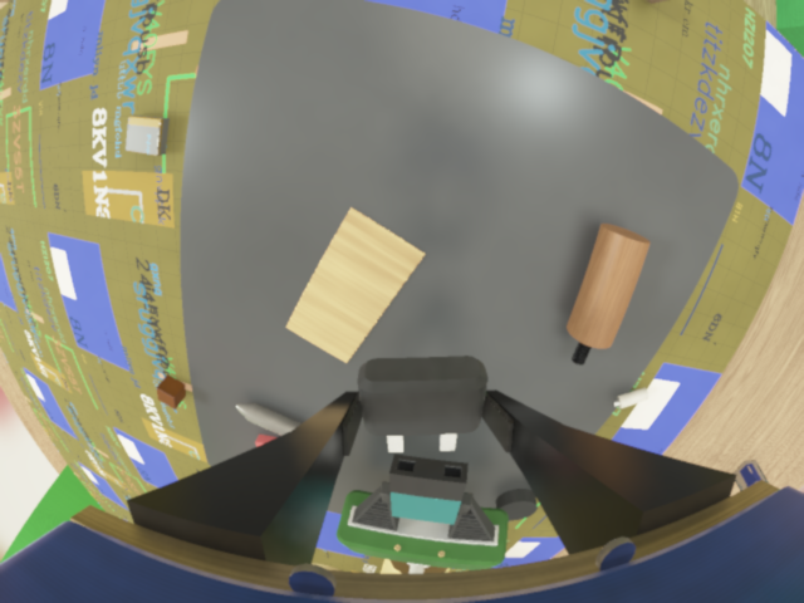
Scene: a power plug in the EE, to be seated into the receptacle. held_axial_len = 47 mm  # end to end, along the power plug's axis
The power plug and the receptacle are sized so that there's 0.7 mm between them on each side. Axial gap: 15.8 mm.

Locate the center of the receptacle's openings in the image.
(429, 468)

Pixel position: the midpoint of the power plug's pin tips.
(421, 448)

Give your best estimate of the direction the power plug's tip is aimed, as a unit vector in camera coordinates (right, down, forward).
[0.03, 0.86, 0.51]

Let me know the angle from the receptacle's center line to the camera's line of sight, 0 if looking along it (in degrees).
31°

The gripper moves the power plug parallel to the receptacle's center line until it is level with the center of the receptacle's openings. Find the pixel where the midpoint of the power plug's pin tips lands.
(420, 467)

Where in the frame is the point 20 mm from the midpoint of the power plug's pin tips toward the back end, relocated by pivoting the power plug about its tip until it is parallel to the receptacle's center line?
(423, 420)

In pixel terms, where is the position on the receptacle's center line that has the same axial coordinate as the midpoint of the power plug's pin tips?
(431, 450)

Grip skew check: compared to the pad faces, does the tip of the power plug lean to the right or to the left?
right

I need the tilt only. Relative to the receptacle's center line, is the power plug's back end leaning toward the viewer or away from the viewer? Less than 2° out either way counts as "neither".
neither

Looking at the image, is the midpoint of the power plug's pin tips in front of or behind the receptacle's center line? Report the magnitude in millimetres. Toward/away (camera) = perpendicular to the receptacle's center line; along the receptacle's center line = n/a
behind, 0.4 mm

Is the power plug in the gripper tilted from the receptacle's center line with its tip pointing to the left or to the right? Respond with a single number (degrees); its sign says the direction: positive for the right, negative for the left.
2

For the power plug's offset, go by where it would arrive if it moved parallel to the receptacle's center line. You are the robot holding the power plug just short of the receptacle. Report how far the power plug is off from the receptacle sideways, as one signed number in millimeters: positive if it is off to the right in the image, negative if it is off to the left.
-4.3 mm

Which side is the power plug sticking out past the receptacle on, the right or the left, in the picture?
left

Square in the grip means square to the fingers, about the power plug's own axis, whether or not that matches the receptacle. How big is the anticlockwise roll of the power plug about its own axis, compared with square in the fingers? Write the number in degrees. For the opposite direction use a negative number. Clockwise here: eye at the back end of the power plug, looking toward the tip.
0

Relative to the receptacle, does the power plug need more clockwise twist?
Yes.

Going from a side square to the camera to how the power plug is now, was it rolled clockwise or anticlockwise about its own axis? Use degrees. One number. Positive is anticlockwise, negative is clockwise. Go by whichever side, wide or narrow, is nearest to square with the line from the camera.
3
